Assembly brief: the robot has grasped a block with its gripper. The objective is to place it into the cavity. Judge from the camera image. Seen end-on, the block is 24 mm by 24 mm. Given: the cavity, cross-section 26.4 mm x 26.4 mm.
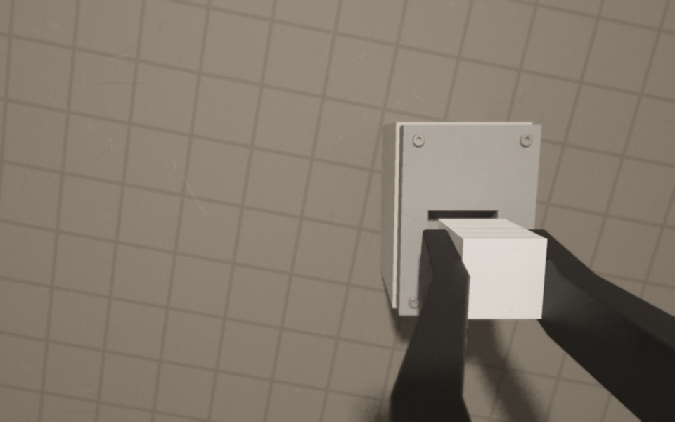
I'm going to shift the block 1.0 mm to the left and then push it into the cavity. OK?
Yes. It's already straight, so go ahead.
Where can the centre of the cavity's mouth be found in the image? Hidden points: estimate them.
[461, 244]
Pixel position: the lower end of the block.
[470, 251]
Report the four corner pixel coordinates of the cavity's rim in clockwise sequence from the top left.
[428, 210], [498, 210], [494, 277], [425, 277]
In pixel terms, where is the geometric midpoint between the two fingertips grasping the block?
[480, 257]
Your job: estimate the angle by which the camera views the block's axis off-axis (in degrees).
21°
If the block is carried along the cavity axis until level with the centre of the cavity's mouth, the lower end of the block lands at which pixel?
[463, 246]
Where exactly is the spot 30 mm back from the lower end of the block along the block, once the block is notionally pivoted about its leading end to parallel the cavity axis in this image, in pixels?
[499, 276]
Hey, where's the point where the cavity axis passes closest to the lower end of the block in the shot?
[467, 249]
